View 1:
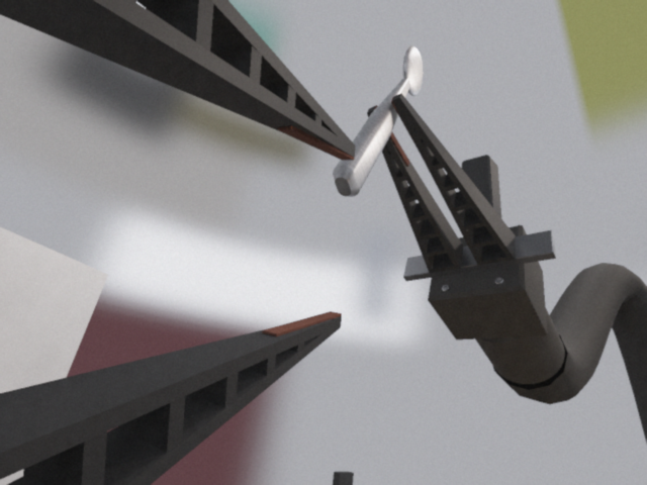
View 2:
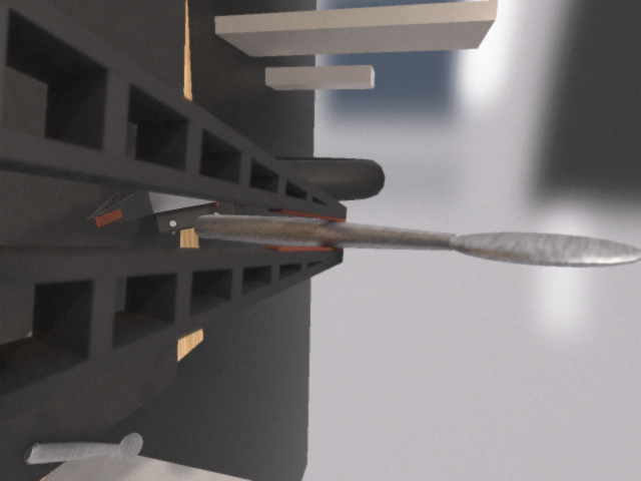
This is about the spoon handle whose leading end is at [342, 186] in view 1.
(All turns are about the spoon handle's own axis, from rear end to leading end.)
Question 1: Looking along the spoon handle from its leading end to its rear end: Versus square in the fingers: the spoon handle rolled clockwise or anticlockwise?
clockwise
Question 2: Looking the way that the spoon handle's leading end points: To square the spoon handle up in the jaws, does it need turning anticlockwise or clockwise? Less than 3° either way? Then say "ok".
clockwise
